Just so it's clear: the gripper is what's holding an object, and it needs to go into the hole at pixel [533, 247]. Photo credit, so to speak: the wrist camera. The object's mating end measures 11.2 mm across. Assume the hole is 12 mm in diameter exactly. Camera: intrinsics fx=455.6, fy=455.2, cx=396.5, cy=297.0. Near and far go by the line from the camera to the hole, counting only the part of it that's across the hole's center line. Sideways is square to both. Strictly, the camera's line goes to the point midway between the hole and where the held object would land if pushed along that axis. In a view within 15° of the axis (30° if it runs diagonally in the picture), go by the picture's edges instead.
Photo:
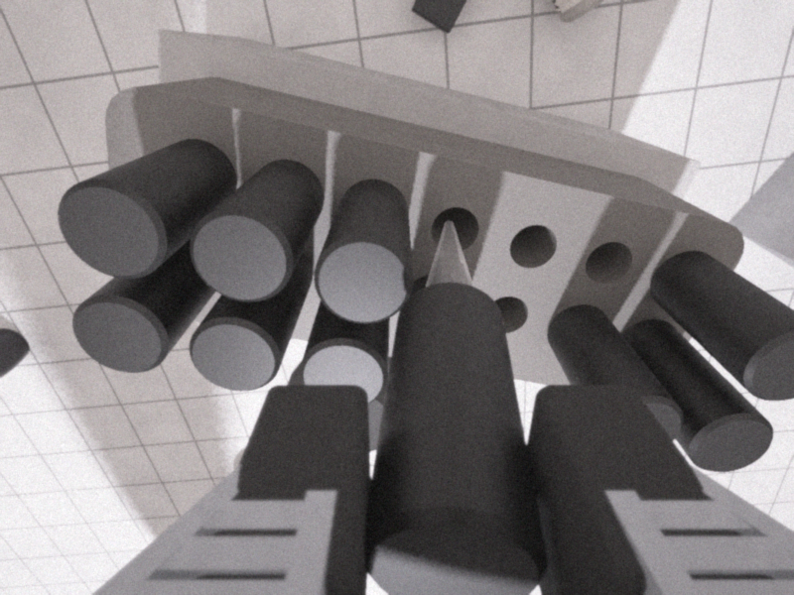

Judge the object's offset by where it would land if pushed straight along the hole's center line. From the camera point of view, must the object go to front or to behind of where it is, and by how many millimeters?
To behind, 17.7 mm
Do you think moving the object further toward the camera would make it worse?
Yes
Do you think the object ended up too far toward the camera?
Yes
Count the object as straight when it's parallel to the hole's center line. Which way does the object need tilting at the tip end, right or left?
Left
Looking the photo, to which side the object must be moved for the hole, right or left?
Right
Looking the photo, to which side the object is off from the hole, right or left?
Left
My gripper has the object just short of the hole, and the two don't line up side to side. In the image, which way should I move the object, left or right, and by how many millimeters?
Right, 15.7 mm
